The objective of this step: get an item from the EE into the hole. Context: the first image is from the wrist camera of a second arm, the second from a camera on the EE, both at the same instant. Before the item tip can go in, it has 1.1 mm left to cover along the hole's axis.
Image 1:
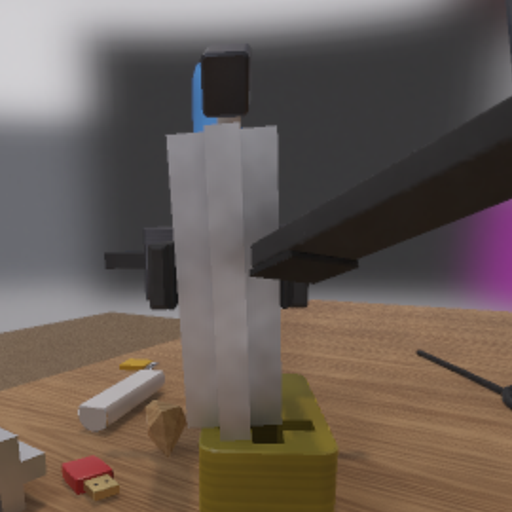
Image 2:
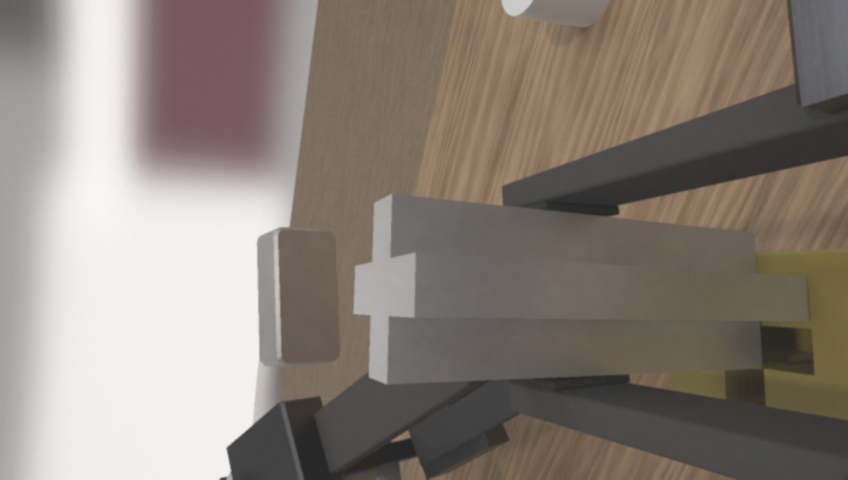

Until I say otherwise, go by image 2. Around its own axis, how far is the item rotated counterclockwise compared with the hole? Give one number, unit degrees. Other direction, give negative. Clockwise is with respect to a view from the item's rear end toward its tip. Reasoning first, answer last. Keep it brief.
Across its tip, its midline runs from [735, 234] to [743, 366]
Matched to the hole, that would run from [738, 234] to [740, 366]
So it's rolled about 2° counterclockwise
So: 2

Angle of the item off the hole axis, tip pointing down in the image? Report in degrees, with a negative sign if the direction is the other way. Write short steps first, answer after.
Tip at [739, 299]
50 mm back along its center line: [582, 294]
If it were straight, that would be at [588, 305]
The difference has a component of 11.4 px up in the image
At about 4.66 px/mm, that's 11.4 / 4.66 = 2.4 mm
Its rear end leans asin(2.4 / 50) = 3° that way, so its tip points down in the image
So: 3

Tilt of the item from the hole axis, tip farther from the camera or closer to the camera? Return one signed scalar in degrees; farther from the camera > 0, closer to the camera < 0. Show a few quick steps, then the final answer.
If it were straight, the item would be seen about 34° from end-on
It's seen about 36° from end-on
Its rear end leans 36 - 34 = 2° farther from the camera, so its tip points closer to the camera
So: -2
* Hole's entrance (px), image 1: [266, 424]
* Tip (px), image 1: [234, 420]
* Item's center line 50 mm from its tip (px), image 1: [227, 282]
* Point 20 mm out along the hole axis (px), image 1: [267, 371]
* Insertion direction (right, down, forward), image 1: [0.02, 0.97, 0.25]
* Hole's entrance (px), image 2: [742, 344]
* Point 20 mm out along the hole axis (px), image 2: [688, 349]
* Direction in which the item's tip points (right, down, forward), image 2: [0.91, 0.07, 0.40]
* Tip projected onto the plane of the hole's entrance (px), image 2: [742, 299]
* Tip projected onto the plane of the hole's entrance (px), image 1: [234, 423]
